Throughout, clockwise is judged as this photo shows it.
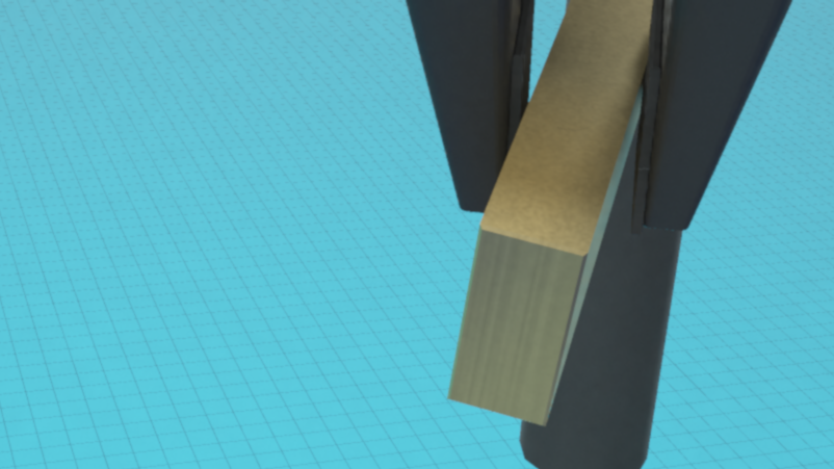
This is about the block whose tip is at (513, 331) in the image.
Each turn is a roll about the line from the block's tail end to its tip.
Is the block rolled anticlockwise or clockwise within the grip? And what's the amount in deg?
Clockwise, 6.6 degrees
